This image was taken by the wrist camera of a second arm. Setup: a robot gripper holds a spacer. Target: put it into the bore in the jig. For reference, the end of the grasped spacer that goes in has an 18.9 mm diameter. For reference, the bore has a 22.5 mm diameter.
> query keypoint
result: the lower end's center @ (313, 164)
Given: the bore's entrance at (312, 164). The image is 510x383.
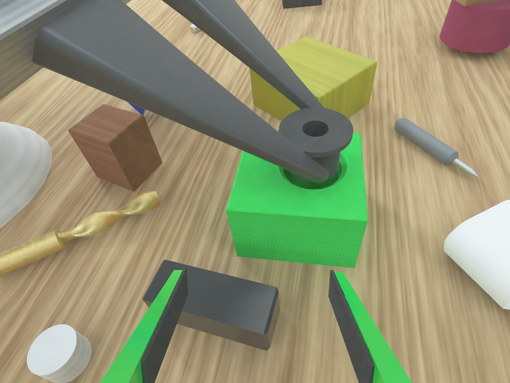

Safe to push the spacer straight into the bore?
Yes. It's lined up and straight, so slide it straight in.
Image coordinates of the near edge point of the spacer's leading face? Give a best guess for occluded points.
(312, 182)
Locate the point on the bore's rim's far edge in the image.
(313, 145)
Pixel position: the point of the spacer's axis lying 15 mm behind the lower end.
(315, 133)
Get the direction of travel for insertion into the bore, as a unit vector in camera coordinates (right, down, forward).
[0.09, 0.67, 0.74]
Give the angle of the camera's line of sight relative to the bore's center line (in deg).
47°
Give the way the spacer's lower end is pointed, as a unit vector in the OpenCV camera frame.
[0.09, 0.67, 0.73]
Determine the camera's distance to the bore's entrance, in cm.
13.0 cm
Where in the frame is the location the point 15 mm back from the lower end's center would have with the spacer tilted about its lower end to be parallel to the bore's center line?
(315, 133)
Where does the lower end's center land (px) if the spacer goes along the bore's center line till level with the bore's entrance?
(313, 164)
